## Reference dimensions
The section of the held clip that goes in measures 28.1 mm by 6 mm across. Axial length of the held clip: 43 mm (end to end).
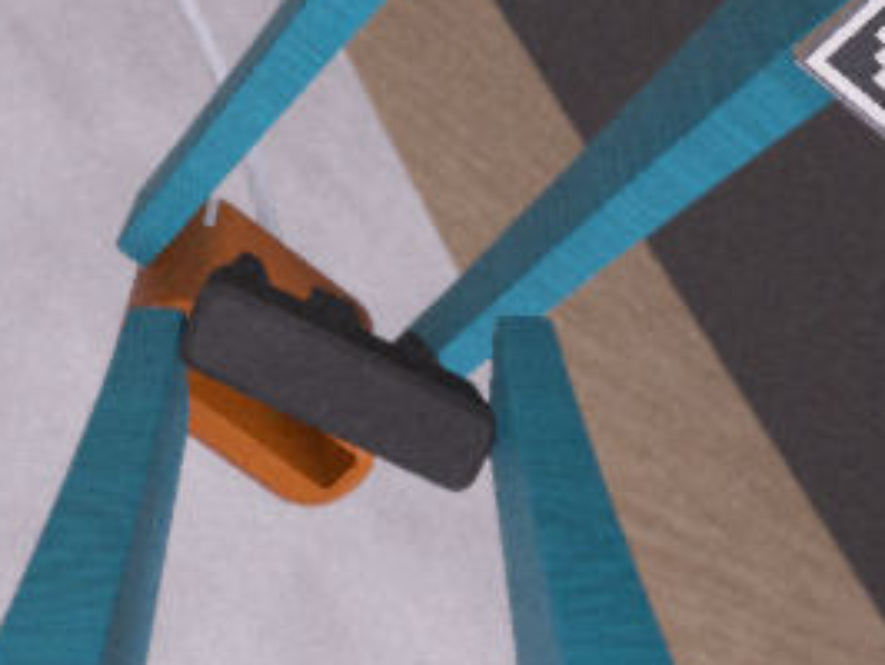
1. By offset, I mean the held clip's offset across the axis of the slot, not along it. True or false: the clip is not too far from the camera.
True
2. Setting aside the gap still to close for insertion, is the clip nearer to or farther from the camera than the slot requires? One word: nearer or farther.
nearer
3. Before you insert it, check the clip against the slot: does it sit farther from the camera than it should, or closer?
Closer
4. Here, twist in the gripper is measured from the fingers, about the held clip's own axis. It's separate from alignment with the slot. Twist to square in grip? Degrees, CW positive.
-25°
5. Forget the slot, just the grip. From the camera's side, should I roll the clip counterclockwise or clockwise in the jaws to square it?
counterclockwise
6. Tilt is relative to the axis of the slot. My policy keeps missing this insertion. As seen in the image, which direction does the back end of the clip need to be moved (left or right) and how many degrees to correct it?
Left, 2 degrees
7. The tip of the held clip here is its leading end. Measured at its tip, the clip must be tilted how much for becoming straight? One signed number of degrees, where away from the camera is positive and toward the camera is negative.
-20°
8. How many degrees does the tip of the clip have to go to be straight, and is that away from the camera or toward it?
20°, toward the camera
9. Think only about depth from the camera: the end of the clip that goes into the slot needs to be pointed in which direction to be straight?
Toward the camera
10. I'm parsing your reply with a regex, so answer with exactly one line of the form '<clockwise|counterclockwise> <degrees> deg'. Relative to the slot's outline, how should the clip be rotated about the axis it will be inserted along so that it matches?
clockwise 14 deg
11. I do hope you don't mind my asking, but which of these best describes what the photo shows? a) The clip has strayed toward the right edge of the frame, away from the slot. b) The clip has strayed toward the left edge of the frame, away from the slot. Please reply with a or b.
a
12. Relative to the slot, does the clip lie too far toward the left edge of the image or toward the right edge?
It lies too far toward the right edge.
